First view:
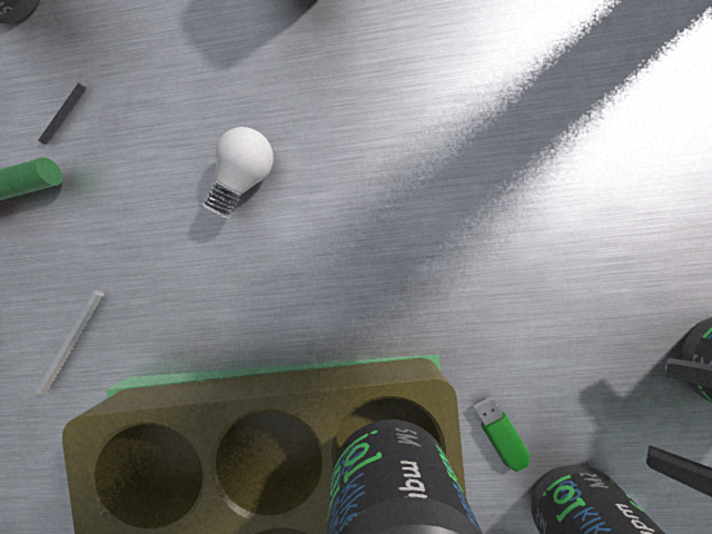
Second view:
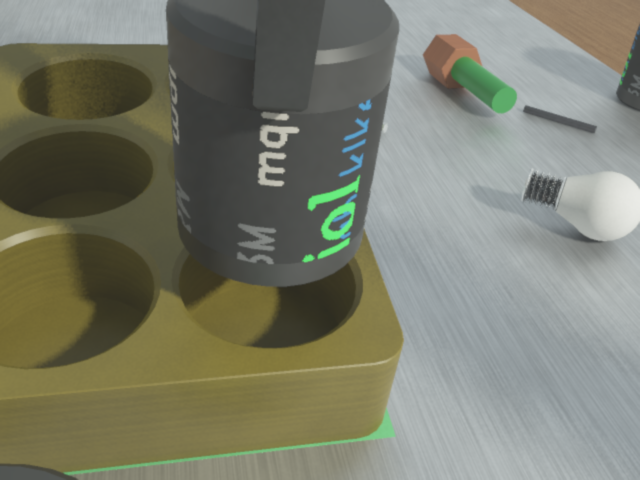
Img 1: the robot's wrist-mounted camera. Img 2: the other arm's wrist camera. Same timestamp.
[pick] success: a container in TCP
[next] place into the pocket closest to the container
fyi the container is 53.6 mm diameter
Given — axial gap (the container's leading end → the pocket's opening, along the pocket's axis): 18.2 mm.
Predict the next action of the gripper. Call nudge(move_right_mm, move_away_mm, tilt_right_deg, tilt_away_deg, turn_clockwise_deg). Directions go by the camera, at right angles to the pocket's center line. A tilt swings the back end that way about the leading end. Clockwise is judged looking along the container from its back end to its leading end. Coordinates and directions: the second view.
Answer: nudge(0.2, -1.4, 0, 0, 0)
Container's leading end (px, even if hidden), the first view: (390, 474)
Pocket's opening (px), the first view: (388, 452)
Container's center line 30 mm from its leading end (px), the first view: (399, 524)
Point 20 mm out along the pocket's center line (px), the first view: (393, 477)
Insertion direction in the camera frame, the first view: [-0.02, -0.03, 1.00]
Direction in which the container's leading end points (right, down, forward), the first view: [-0.02, -0.03, 1.00]
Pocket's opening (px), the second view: (268, 275)
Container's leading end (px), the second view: (271, 227)
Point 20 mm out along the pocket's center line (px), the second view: (272, 225)
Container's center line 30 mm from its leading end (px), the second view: (276, 139)
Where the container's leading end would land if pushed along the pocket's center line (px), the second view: (268, 272)
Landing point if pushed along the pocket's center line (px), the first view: (386, 452)
